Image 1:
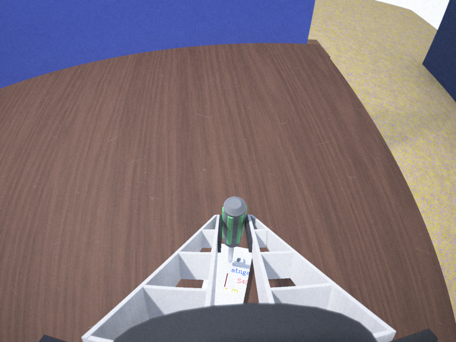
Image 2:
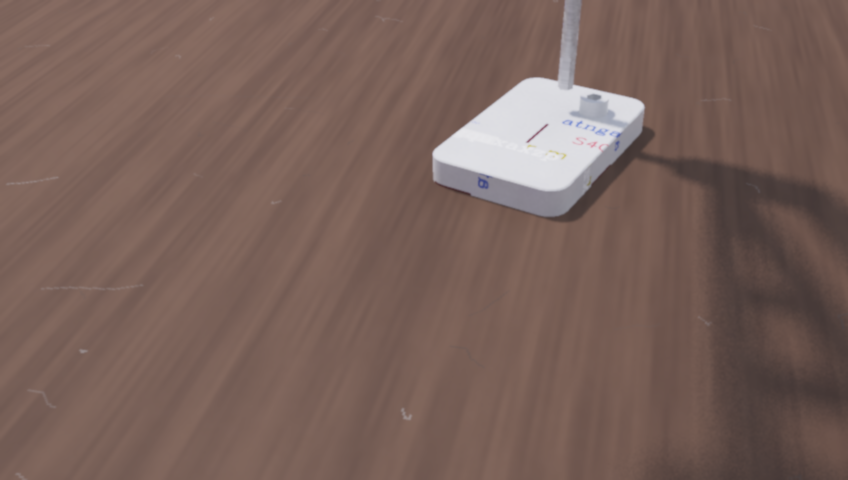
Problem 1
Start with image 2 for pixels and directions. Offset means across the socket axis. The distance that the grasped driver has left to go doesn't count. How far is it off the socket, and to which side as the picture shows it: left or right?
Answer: 8.5 mm to the left
